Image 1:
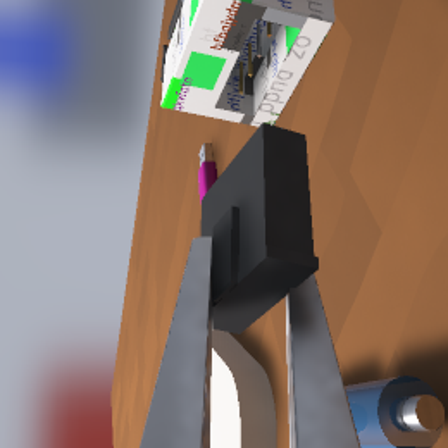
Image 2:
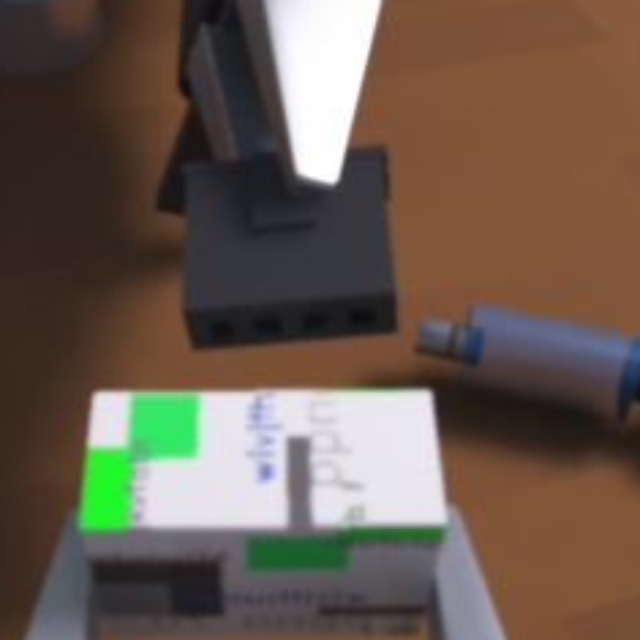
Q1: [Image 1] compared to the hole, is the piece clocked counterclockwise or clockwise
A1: clockwise
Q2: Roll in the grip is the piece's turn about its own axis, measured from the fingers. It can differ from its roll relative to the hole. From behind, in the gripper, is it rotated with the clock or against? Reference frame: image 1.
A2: with
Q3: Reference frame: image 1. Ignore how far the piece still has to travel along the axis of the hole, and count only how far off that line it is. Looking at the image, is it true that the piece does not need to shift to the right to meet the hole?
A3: No
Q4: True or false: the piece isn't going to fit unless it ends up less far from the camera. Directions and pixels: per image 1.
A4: True
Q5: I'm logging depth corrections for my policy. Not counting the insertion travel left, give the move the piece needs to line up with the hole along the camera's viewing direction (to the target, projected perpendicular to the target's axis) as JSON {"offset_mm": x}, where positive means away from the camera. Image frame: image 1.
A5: {"offset_mm": -4}
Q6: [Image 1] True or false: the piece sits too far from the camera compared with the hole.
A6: True
